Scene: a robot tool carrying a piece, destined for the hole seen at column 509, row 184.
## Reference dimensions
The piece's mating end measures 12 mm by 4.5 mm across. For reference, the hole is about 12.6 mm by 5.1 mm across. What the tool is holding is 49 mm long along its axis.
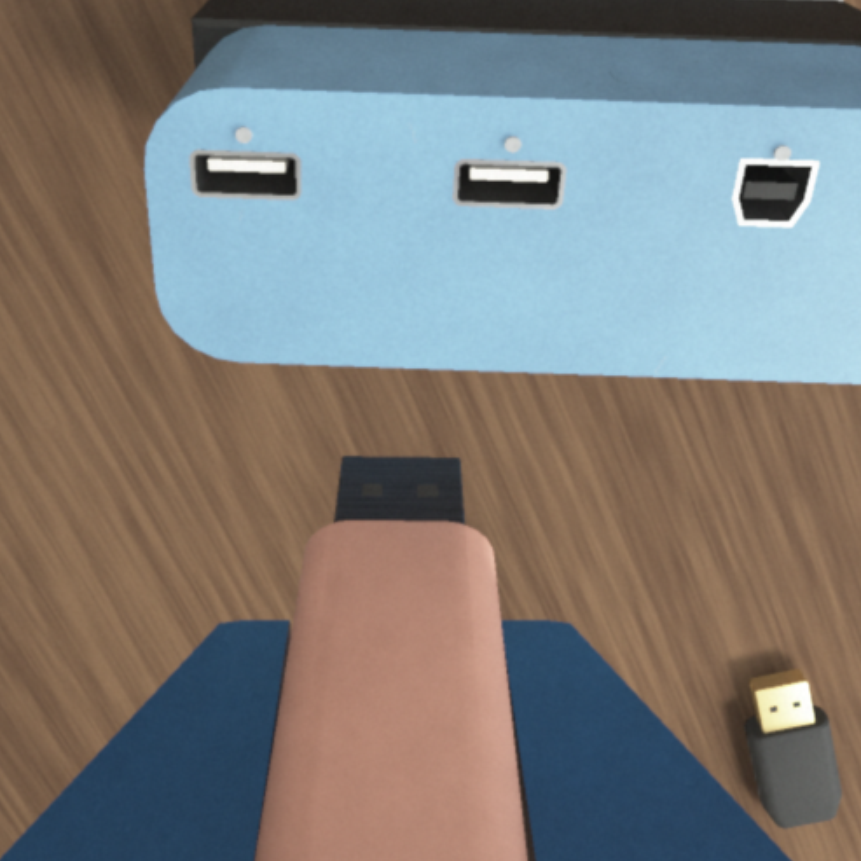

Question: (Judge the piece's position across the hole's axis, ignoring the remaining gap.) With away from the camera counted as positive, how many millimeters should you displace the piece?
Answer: -17 mm
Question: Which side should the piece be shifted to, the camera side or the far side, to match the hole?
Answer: The camera side, 17 mm.
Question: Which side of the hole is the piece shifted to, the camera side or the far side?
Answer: The far side, 17 mm.
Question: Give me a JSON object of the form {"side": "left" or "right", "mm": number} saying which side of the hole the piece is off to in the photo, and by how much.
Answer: {"side": "left", "mm": 15}
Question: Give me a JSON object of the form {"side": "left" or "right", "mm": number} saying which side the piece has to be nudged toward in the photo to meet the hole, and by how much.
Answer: {"side": "right", "mm": 15}
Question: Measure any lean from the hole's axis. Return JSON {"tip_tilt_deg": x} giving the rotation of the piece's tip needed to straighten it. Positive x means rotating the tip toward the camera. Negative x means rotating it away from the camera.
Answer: {"tip_tilt_deg": 4}
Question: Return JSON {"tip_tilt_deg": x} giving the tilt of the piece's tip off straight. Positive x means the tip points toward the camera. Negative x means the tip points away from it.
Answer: {"tip_tilt_deg": -4}
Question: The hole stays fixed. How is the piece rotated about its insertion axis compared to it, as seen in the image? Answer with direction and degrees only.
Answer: counterclockwise 2 degrees
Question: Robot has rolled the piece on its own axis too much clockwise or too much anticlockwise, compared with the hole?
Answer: anticlockwise
